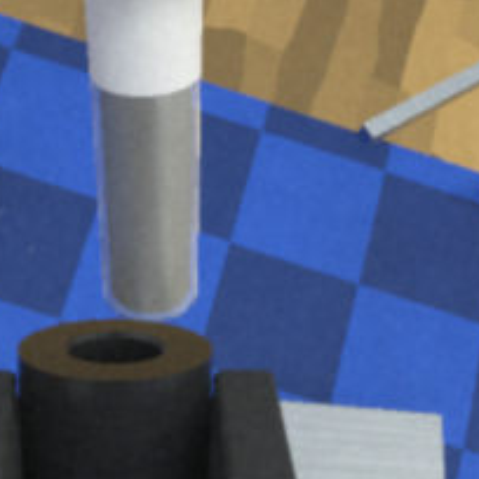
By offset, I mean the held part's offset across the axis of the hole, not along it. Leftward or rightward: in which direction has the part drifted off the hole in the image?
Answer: Rightward
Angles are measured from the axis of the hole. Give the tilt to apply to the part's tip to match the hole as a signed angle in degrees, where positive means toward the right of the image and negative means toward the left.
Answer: -2°
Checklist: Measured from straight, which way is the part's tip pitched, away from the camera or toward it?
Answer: The tip is pitched 21° away from the camera.
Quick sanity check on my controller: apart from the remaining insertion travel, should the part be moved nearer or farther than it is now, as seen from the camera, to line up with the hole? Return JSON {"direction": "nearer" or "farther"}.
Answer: {"direction": "farther"}
